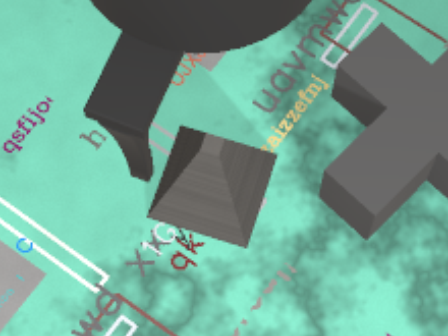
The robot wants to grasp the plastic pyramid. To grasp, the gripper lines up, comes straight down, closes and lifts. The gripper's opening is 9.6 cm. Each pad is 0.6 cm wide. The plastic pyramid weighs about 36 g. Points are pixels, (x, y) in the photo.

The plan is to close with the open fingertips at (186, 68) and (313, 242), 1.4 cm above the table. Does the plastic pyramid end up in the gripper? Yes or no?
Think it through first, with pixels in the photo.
Way in: clear.
The fingers overlap it by 1.7 cm from their tips.
They meet a corner or a slope.
That's too steep for friction to hold.
Answer: No
